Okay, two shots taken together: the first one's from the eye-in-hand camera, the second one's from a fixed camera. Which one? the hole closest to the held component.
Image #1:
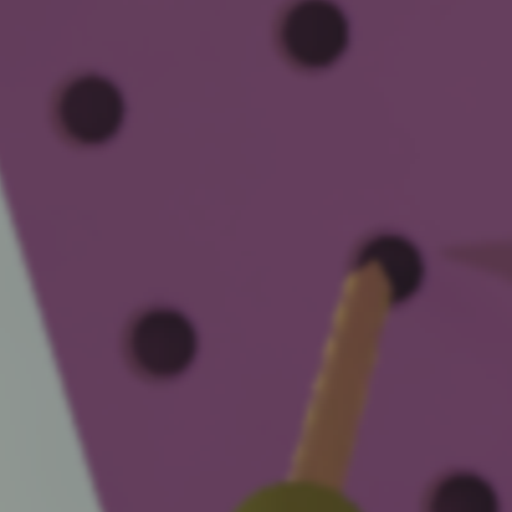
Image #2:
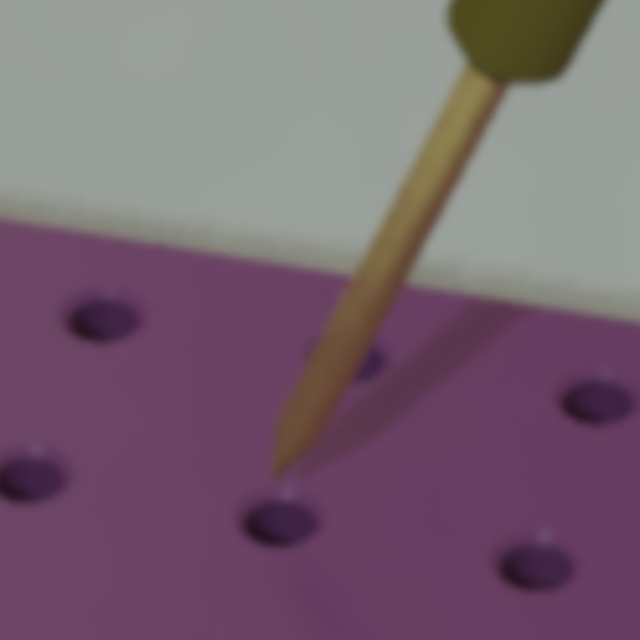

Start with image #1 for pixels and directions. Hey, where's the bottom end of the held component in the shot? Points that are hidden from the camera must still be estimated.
(374, 264)
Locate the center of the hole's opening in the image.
(387, 269)
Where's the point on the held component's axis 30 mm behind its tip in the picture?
(321, 466)
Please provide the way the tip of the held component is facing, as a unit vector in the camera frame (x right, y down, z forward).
[-0.02, -0.35, 0.94]
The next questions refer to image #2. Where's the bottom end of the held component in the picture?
(272, 477)
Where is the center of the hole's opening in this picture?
(280, 516)
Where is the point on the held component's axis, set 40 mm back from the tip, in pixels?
(510, 32)
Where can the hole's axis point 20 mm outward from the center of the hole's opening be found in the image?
(275, 278)
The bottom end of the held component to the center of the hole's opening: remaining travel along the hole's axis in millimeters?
3 mm
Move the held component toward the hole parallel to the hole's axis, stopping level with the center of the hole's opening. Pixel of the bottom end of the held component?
(273, 513)
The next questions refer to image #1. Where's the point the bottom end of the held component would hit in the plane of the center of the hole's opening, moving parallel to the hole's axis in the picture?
(387, 262)
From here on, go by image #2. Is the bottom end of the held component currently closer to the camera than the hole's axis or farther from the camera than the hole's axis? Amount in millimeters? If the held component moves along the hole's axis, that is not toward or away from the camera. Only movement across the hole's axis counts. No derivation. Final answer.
0 mm
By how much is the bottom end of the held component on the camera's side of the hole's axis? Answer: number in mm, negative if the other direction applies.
0
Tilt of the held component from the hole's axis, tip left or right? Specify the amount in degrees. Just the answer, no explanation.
left, 22°
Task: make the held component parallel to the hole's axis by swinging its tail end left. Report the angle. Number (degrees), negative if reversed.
22
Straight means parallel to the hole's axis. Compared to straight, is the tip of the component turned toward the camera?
No
